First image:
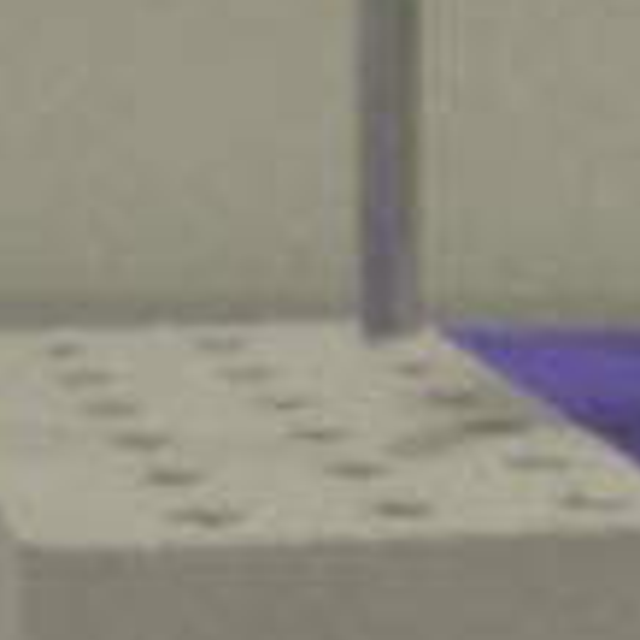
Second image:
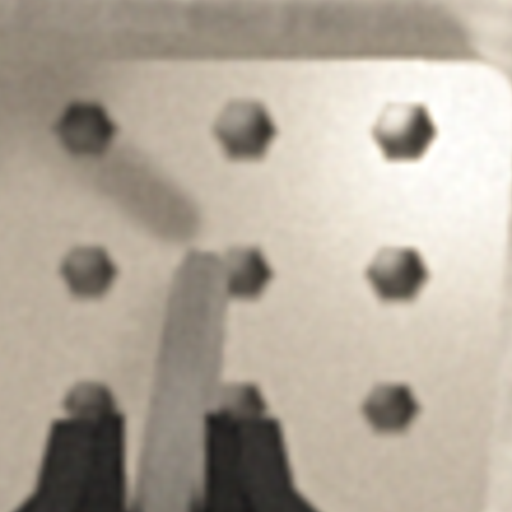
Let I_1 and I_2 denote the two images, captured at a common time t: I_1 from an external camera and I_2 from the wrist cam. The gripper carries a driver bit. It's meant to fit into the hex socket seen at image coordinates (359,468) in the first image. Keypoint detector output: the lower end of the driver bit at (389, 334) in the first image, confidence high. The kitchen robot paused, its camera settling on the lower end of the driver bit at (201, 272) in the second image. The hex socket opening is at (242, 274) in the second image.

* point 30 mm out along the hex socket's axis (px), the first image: (359, 168)
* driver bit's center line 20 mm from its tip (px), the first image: (387, 135)
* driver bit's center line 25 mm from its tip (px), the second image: (192, 344)
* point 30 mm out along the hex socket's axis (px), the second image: (249, 356)
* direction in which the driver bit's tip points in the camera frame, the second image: [0.07, -0.32, 0.94]
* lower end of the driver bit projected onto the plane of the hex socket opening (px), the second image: (201, 243)
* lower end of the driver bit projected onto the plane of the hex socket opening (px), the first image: (388, 456)

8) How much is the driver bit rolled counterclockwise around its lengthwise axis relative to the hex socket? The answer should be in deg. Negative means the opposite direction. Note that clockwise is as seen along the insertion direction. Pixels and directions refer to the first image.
-1

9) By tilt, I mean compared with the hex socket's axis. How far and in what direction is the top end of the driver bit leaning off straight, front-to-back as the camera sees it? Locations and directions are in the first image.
2° away from the camera

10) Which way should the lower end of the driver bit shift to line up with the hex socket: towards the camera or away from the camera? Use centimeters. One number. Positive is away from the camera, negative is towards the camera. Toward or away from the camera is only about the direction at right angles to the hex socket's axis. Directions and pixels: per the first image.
-0.62

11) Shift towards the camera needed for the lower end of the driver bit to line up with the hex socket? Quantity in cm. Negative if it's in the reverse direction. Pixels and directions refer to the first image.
0.62

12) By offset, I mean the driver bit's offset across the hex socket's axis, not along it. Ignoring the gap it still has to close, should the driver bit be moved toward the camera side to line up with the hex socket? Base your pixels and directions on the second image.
No

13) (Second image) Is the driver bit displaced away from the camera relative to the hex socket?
No
